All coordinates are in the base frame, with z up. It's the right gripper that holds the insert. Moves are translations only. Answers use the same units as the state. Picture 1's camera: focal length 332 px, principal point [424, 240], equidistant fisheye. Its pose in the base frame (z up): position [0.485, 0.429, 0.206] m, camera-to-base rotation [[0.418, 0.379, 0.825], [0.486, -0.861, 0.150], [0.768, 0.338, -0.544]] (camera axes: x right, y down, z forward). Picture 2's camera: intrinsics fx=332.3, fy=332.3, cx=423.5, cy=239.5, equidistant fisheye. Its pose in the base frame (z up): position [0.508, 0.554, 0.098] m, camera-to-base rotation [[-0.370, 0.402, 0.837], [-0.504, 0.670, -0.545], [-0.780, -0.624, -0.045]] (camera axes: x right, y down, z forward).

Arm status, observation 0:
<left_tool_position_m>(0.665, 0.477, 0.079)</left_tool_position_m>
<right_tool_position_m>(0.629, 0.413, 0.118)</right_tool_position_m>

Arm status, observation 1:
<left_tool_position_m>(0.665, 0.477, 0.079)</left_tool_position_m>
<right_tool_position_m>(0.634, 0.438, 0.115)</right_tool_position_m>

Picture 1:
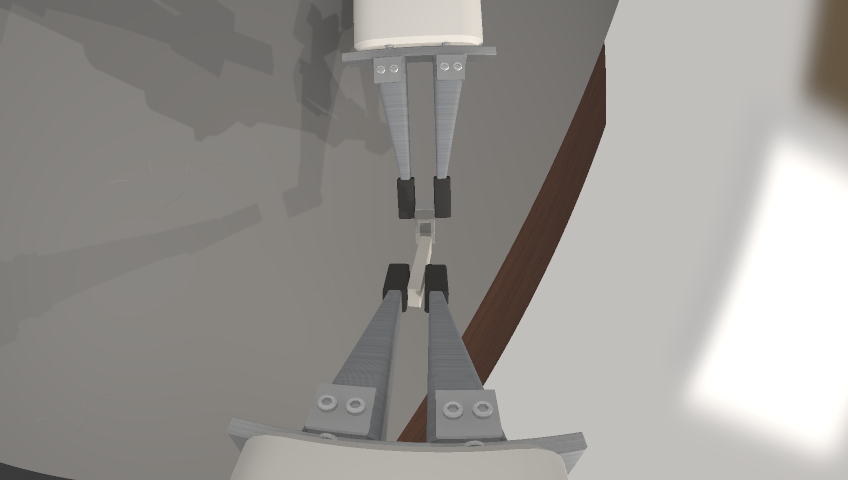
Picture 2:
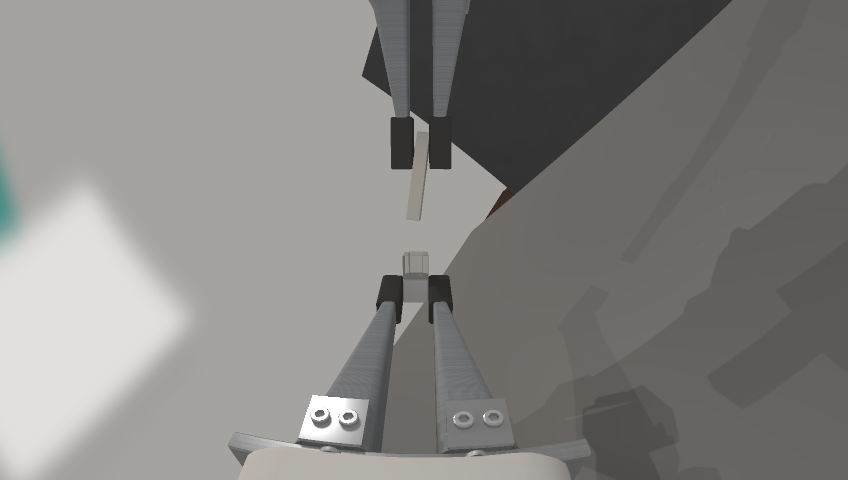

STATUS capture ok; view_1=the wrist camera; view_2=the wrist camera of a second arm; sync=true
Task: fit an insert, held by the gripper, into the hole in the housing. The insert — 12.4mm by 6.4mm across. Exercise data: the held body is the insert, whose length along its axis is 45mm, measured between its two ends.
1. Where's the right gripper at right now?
(0.634, 0.438, 0.115)

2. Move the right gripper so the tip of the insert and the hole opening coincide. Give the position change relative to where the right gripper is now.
(0.010, 0.009, -0.012)
